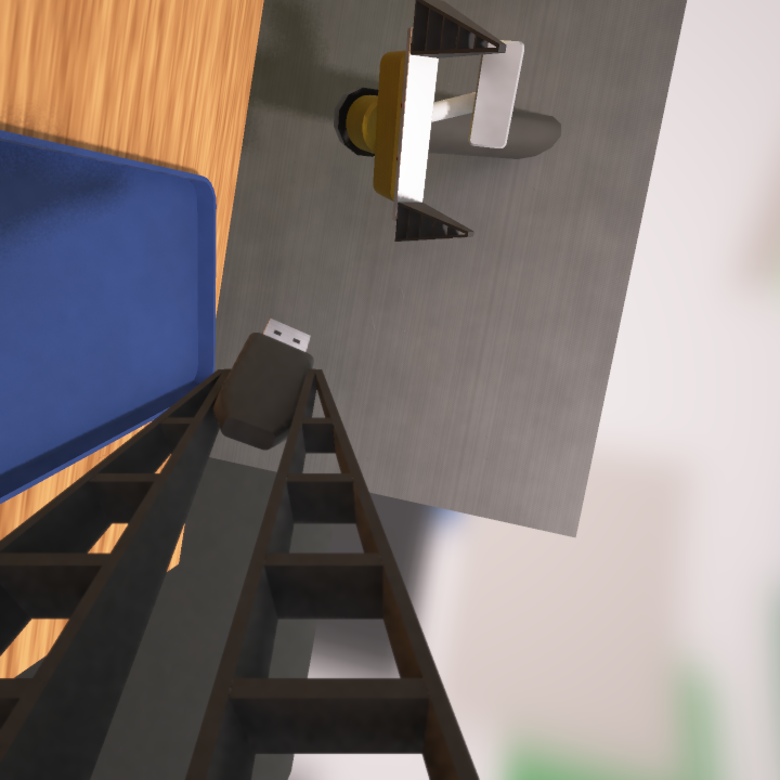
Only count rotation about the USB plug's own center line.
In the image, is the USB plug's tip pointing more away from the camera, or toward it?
Away

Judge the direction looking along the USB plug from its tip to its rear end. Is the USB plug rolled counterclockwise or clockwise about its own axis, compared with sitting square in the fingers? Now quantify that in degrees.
Counterclockwise, 27°
